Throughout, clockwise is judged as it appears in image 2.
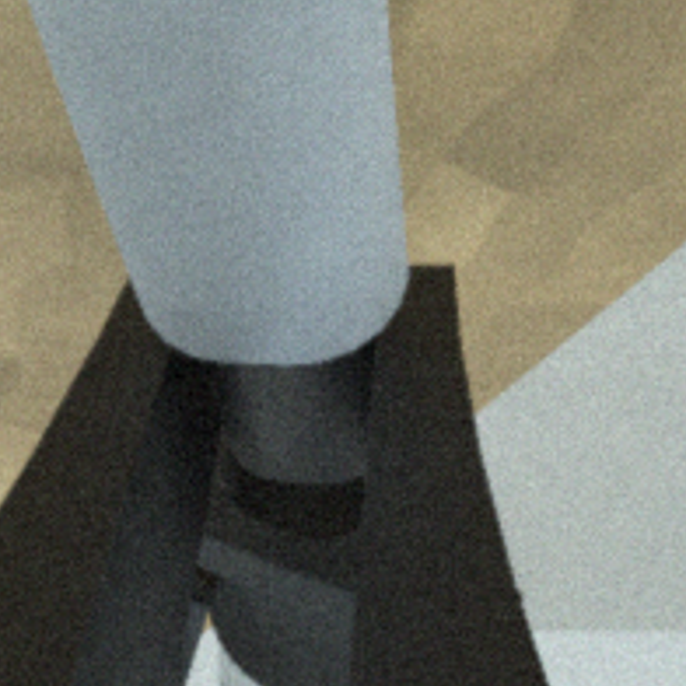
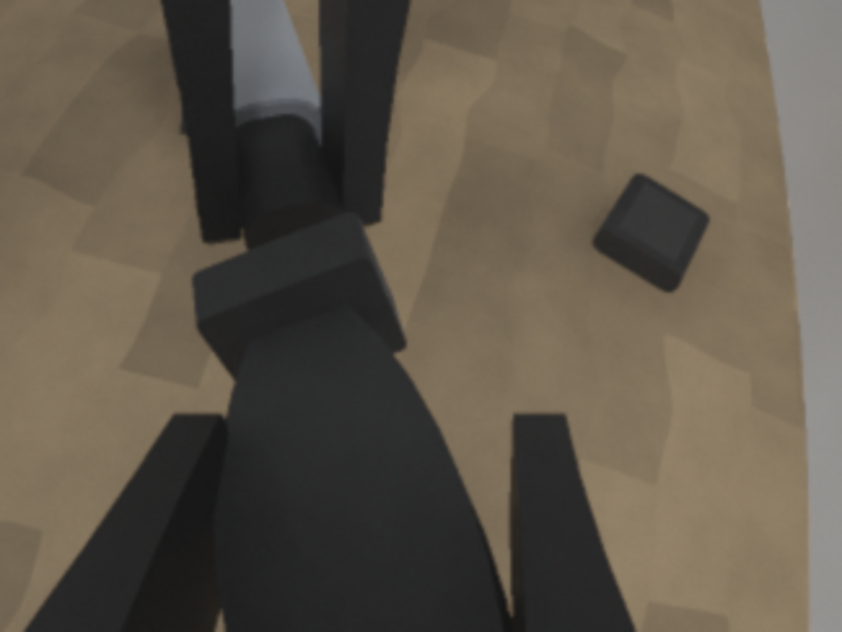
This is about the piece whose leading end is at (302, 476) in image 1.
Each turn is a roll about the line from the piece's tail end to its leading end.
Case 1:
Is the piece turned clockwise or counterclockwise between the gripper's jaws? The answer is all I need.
Counterclockwise

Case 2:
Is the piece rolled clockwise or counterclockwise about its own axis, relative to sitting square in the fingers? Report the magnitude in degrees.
Counterclockwise, 12 degrees
